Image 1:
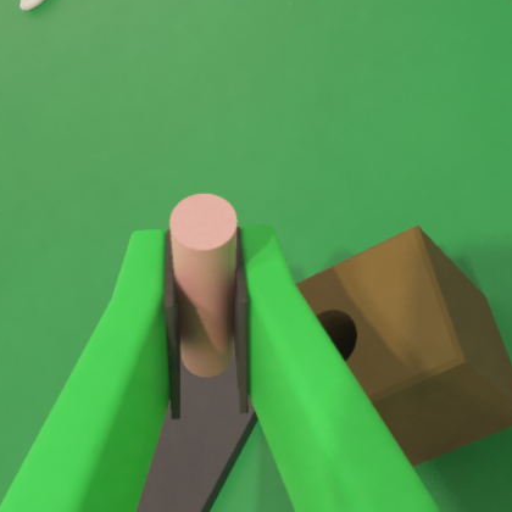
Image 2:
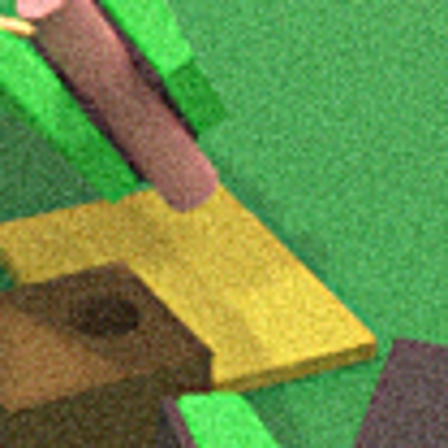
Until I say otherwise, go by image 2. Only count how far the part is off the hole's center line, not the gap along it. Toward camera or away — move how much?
9.1 mm toward the camera.
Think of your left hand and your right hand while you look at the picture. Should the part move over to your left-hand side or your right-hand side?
It should move over to the left-hand side.
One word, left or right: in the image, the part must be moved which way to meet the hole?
left
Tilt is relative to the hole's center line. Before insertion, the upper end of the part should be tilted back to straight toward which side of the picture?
Right
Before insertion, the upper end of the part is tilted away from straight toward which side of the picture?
Left
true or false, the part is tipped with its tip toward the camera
false
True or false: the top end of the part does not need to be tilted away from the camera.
False
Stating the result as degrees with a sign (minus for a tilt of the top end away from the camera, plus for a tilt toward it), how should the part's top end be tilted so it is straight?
-15°
